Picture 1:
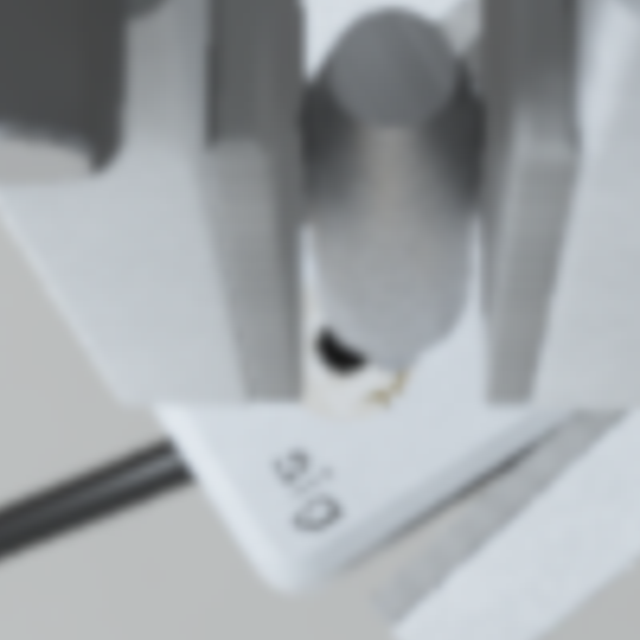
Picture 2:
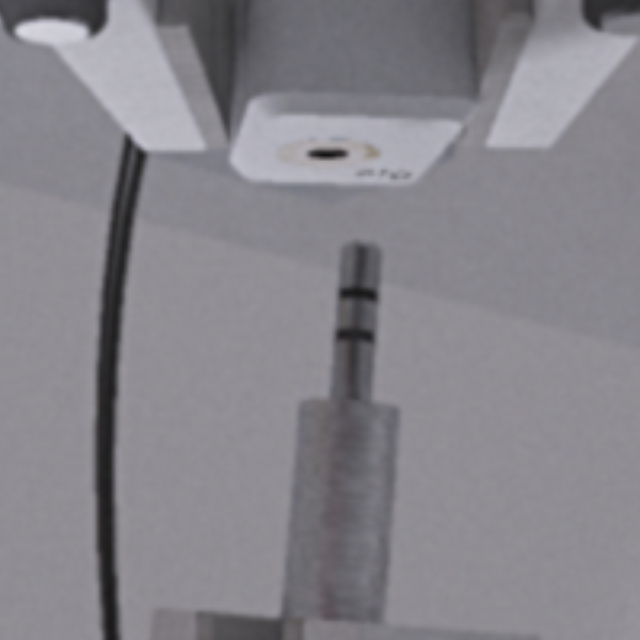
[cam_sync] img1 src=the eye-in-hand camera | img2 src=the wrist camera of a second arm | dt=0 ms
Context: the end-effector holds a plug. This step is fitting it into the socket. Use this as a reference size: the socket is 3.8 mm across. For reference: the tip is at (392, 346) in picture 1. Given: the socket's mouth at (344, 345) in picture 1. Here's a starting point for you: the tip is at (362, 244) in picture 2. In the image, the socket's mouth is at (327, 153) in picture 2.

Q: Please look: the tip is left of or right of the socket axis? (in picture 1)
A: right
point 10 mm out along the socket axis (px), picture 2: (329, 266)
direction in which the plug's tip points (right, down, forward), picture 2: [0.09, -0.95, 0.28]
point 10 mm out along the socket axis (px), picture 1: (342, 322)
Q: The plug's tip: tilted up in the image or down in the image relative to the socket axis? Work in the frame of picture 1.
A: down
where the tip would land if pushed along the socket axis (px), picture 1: (392, 364)
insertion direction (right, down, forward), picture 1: [0.09, 0.06, 0.99]
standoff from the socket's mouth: 8.3 mm
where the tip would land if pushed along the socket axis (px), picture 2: (360, 148)
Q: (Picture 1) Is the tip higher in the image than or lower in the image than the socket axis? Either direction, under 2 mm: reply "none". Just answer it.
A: none
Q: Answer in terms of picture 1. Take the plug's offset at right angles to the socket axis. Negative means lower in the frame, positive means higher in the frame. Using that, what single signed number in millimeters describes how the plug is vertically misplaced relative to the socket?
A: -1.2 mm
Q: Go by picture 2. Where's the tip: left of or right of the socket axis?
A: right
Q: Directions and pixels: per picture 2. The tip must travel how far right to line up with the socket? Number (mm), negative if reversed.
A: -2.8
